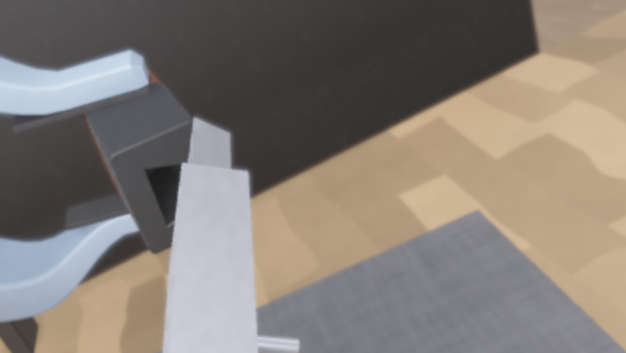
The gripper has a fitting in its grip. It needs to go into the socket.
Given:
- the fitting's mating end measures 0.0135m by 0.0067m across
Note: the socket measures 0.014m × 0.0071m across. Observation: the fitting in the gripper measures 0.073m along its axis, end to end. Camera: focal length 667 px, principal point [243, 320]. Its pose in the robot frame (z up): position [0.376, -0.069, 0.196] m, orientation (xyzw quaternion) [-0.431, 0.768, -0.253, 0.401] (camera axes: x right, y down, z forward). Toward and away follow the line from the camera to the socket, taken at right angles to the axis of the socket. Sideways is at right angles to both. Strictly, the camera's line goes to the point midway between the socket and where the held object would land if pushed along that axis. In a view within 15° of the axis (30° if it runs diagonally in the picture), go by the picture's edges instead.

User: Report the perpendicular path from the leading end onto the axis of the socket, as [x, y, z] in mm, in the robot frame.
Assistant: [1.8, 8.6, -9.0]
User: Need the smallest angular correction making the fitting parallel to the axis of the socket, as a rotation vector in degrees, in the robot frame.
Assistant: [-4, -2, 21]
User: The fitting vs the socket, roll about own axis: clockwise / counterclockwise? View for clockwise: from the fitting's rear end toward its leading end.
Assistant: Clockwise
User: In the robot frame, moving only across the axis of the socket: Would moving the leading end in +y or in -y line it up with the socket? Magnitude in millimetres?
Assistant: +y, 8.6 mm
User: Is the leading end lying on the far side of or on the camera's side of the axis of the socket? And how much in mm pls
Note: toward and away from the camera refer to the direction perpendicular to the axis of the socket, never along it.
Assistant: Camera's side, 7.7 mm
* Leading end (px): [207, 151]
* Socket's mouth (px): [172, 191]
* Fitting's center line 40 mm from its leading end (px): [204, 306]
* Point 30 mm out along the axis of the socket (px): [226, 273]
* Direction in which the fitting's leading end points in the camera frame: [-0.03, -0.72, 0.70]
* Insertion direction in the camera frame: [-0.38, -0.59, 0.71]
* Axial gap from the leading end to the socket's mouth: 8.6 mm
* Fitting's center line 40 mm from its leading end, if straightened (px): [305, 270]
